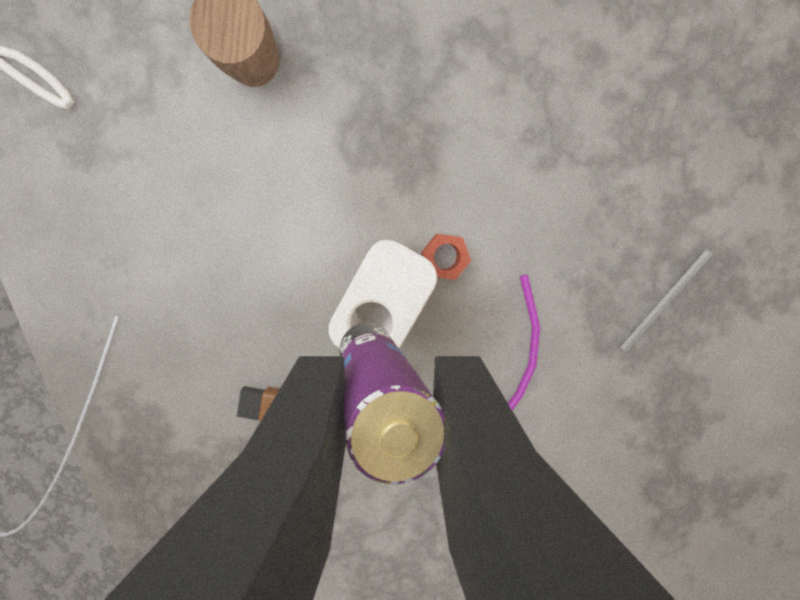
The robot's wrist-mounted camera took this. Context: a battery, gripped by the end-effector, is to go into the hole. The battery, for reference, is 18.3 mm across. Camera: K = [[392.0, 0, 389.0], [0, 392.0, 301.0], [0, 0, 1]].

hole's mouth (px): (371, 323)
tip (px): (366, 348)
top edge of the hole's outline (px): (371, 302)
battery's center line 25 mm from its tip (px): (374, 370)
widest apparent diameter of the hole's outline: 44 px
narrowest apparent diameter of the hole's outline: 42 px
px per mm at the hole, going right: 2.1
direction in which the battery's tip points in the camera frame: [-0.14, -0.12, 0.98]
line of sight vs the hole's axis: 12°

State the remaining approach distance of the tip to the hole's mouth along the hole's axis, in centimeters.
Can't tell exactly from nearly end-on: about 3.90 to 5.80 cm. A side view would help.
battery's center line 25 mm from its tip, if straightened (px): (363, 374)
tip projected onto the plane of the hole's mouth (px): (369, 318)

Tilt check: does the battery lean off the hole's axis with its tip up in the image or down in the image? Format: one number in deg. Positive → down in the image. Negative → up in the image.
2

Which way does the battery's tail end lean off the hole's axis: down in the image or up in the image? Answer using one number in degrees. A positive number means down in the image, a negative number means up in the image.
-2

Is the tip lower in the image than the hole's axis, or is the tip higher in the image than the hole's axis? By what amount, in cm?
0.26 cm higher

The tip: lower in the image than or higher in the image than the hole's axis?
higher

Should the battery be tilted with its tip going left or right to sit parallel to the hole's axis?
right

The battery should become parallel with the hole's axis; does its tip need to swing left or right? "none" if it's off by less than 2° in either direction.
right
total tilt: 7°
